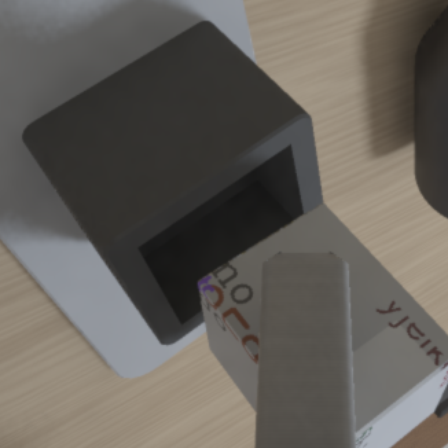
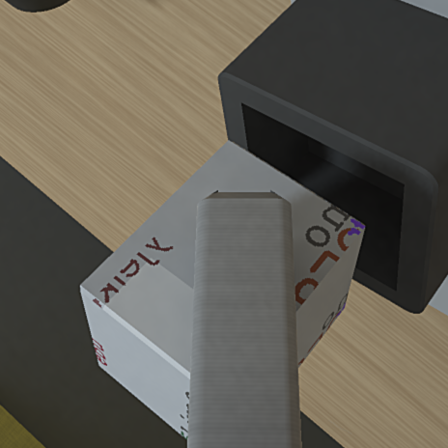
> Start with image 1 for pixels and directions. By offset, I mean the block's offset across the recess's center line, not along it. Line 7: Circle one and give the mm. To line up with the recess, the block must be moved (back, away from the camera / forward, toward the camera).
Forward, toward the camera, 2 mm
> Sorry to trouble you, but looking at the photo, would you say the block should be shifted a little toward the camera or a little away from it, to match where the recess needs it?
toward
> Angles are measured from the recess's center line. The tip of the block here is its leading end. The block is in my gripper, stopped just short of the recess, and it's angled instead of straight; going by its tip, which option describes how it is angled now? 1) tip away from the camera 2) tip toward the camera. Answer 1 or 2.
2
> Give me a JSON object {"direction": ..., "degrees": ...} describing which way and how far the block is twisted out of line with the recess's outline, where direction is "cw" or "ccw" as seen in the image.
{"direction": "cw", "degrees": 7}
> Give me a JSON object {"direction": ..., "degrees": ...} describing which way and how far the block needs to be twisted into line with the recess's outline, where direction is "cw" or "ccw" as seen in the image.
{"direction": "ccw", "degrees": 7}
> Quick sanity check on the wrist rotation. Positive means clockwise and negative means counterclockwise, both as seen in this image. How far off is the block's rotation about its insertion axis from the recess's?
7°
